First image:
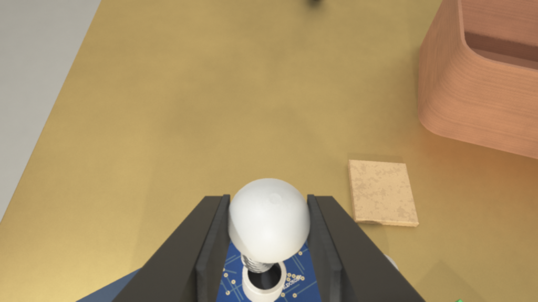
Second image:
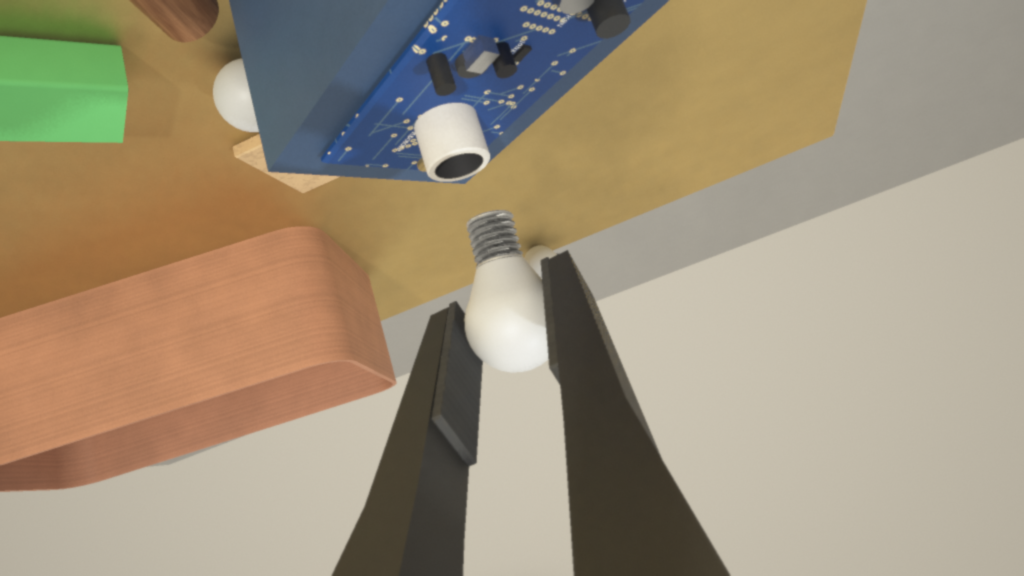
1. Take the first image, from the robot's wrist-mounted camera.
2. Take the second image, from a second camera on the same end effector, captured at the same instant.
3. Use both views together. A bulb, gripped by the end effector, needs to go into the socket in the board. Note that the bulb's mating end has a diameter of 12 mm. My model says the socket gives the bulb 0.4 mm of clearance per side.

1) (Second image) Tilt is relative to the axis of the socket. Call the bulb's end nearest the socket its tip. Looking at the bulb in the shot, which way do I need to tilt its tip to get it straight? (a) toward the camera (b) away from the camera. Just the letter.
b

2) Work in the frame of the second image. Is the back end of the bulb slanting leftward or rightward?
It slants leftward.

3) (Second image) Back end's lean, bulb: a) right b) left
b

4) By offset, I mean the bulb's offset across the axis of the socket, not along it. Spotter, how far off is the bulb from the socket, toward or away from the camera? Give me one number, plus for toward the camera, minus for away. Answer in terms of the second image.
+0.7 mm

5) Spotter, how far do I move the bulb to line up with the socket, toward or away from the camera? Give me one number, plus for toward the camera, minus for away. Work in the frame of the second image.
-0.7 mm

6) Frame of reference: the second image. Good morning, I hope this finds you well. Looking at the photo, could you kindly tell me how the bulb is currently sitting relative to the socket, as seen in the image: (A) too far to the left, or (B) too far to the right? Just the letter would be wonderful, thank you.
B

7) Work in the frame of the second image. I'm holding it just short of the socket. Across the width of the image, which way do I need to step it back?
To the left.

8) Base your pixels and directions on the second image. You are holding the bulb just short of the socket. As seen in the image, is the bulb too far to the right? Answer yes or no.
Yes
